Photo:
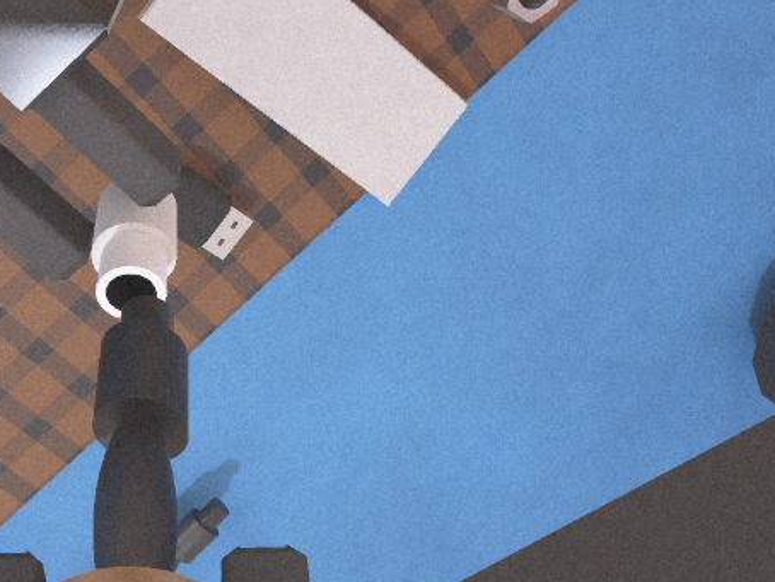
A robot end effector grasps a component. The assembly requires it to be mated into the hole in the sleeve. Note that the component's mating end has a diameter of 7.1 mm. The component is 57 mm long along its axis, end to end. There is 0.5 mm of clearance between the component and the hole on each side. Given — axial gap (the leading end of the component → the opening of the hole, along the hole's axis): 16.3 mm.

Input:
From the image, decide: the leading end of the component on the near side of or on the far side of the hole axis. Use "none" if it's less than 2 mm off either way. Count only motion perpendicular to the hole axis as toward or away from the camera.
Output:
Near side
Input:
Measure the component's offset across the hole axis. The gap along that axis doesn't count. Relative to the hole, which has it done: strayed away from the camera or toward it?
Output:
toward
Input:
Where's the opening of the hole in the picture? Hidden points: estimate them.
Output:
(131, 293)
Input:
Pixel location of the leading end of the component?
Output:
(147, 314)
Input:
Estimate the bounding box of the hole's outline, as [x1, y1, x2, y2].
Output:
[105, 273, 156, 312]
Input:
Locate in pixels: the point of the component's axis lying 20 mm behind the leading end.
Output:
(141, 427)
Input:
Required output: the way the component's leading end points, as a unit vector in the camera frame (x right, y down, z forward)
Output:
[-0.02, -0.60, 0.80]
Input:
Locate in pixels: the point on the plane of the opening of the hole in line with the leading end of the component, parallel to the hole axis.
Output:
(150, 241)
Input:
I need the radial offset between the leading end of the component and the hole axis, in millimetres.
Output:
11
